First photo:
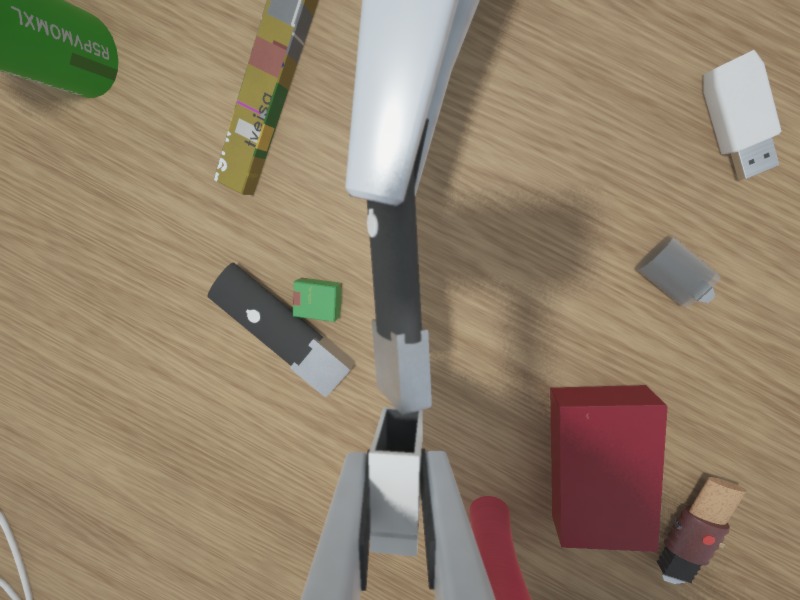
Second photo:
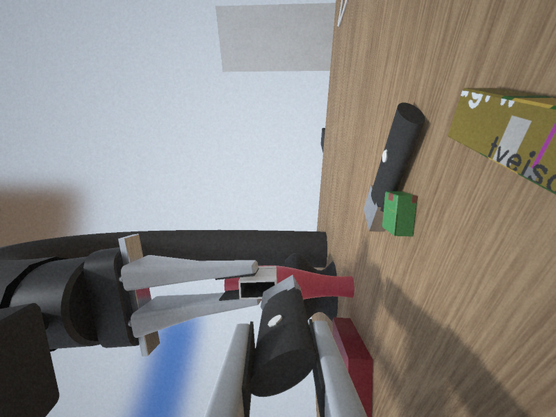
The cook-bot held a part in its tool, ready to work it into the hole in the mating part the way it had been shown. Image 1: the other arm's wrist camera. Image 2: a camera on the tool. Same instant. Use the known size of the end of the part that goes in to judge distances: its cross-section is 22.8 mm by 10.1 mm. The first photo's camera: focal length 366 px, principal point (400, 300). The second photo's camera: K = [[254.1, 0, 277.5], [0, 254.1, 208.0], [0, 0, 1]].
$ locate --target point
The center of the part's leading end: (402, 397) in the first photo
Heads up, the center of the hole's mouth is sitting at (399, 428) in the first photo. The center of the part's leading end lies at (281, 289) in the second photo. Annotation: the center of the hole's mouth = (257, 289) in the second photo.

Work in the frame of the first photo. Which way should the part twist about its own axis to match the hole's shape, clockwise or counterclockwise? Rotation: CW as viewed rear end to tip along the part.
clockwise

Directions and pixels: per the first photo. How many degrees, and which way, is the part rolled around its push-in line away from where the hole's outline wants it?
29° counterclockwise.

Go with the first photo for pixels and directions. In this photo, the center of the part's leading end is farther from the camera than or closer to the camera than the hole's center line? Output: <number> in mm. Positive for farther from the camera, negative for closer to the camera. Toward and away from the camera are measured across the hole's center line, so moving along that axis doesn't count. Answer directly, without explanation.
16

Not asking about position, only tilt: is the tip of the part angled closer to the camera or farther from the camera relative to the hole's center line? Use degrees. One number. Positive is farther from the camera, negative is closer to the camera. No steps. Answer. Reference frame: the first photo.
1

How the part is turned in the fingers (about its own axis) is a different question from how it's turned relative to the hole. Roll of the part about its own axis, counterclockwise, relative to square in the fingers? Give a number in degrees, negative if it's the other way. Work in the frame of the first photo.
29

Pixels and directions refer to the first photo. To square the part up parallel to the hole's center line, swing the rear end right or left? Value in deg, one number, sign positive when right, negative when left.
4

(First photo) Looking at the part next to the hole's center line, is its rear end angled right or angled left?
left
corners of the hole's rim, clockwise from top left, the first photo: (386, 408), (419, 410), (414, 453), (374, 450)
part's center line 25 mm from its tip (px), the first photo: (397, 325)
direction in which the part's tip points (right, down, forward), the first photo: [0.06, 0.98, 0.19]
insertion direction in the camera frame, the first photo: [-0.01, 0.98, 0.18]
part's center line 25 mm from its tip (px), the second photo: (281, 304)
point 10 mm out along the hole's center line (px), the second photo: (256, 296)
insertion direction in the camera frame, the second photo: [-0.01, -0.09, 1.00]
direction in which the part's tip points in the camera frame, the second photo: [0.01, -0.02, 1.00]
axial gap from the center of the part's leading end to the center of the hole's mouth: 2 mm
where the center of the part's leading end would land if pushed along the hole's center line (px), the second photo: (281, 288)
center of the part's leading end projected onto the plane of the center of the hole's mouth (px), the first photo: (402, 403)
